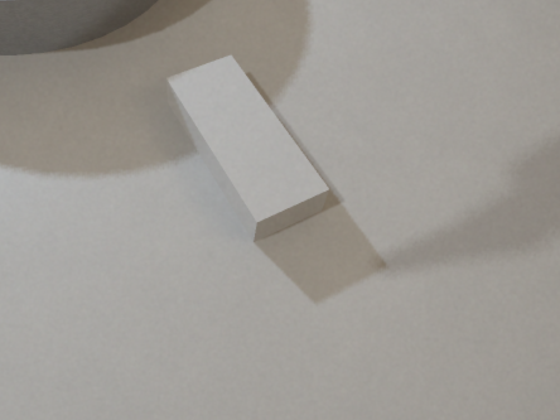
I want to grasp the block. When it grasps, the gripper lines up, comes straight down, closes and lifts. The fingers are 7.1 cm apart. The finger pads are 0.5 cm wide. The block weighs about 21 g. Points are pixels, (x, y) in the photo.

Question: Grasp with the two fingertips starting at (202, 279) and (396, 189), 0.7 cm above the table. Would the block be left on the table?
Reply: Yes.
